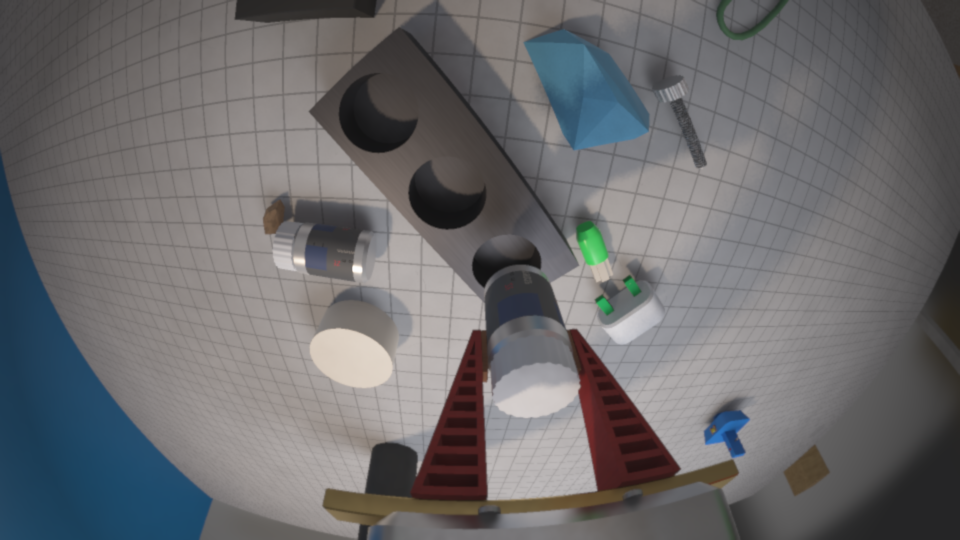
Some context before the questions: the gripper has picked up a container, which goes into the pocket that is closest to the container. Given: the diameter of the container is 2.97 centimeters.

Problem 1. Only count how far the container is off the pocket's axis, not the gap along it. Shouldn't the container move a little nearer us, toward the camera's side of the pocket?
No
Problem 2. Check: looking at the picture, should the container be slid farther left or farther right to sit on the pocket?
Farther left
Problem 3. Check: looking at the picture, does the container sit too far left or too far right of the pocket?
Too far right
